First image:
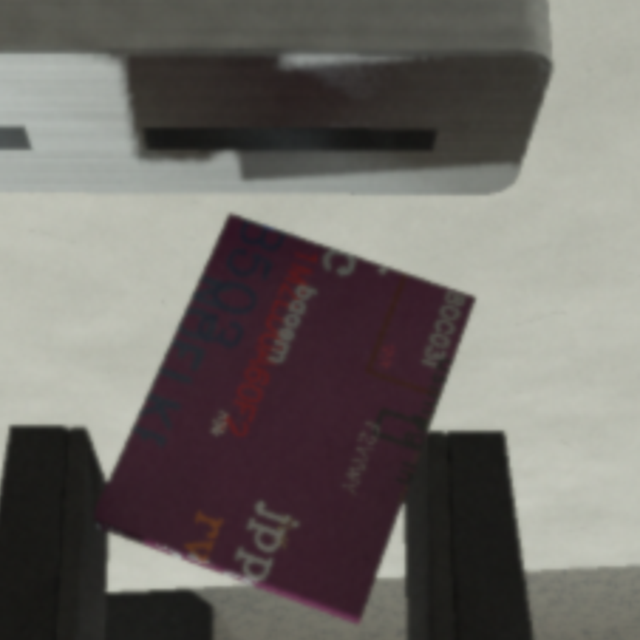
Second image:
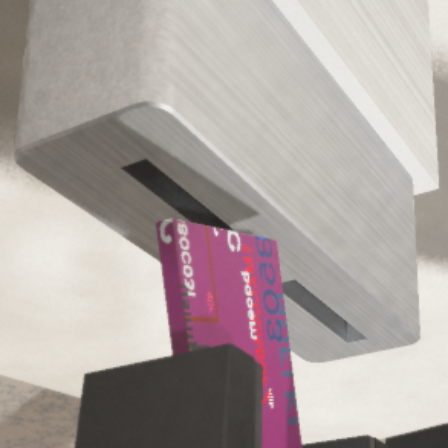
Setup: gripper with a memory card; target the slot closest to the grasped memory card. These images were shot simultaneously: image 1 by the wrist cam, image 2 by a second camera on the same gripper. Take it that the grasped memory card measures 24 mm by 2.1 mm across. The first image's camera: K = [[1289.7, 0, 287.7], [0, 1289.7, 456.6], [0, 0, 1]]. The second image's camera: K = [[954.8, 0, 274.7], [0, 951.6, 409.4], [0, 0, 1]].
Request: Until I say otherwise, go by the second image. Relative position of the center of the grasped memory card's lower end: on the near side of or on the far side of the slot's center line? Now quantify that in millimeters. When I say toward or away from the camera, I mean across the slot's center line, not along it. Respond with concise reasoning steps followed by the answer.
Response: The second image: leading end at (221, 231), slot at (195, 212)
The first image: leading end at (351, 258), slot at (290, 139)
Let g be the gap along the axis, d the offset away from the second image's camera, and s the offset to the right in the second image
s ≈ 3.2 mm
In the second image it looks 2.0 mm out along the axis: 0.87 g + 0.5 d - 0.01 s = 2.0
In the first image it looks 5.7 mm across the axis (right is positive): -0.82 d - 0.57 s = 5.7
Solving: g = 7.6 mm, d = -9.2 mm
Final answer: near side, 9.2 mm
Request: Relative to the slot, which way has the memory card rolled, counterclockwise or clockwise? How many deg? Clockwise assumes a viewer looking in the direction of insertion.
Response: clockwise, 1°
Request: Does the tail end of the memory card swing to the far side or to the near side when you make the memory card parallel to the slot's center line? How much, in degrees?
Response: near side, 18°
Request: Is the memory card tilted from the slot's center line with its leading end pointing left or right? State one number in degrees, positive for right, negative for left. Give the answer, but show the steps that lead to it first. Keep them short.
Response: Leading end at (221, 231)
10 mm back along its center line: (232, 316)
If it were straight, that would be at (219, 309)
The difference has a component of 13.3 px right
At about 8.74 px/mm, that's 13.3 / 8.74 = 1.5 mm
Its tail end leans asin(1.5 / 10) = 9° that way, so its leading end points left
Final answer: -9
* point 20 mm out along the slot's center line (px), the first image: (289, 348)
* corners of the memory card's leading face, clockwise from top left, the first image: (229, 211), (477, 295), (473, 306), (229, 223)
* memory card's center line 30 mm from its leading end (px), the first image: (233, 551)
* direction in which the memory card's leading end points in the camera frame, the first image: [0.35, -0.87, 0.35]
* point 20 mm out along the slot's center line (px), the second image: (190, 357)
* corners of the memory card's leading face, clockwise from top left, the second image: (155, 221), (172, 217), (276, 239), (261, 242)
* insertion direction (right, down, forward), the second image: [0.00, -0.95, 0.32]
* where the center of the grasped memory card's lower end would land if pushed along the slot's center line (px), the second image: (222, 174)
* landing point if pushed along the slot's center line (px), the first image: (350, 185)
